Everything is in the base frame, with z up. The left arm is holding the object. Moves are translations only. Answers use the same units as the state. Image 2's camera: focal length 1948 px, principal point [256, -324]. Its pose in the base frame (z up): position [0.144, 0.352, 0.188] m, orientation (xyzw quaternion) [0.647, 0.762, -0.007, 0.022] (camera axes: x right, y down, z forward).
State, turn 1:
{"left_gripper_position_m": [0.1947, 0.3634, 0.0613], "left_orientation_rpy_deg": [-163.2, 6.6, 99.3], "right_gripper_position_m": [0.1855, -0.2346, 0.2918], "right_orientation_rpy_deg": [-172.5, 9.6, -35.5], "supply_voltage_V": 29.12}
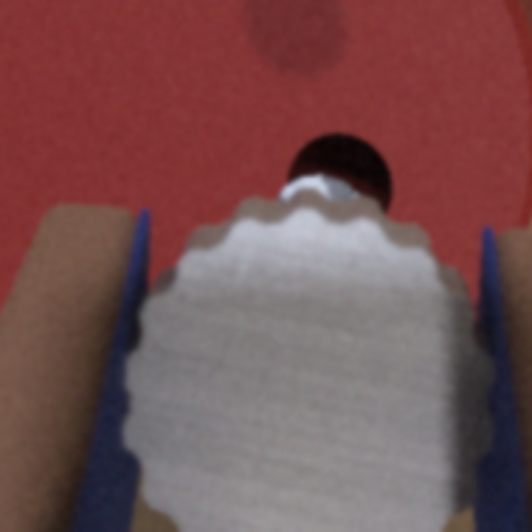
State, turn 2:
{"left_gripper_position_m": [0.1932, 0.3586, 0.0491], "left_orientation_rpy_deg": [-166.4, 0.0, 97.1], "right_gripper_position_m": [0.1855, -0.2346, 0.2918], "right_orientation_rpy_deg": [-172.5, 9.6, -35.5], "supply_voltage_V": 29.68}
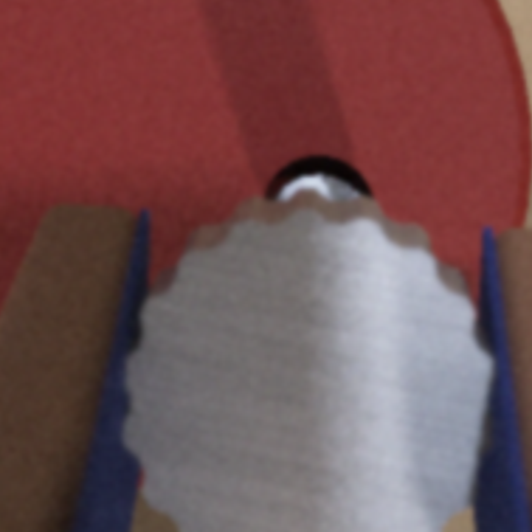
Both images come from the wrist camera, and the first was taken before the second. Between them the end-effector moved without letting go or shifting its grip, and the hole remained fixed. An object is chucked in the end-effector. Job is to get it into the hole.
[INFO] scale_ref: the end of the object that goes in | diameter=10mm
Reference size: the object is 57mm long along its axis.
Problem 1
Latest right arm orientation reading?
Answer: [-172.5, 9.6, -35.5]

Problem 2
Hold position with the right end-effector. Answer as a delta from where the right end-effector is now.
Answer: [0.0000, 0.0000, 0.0000]
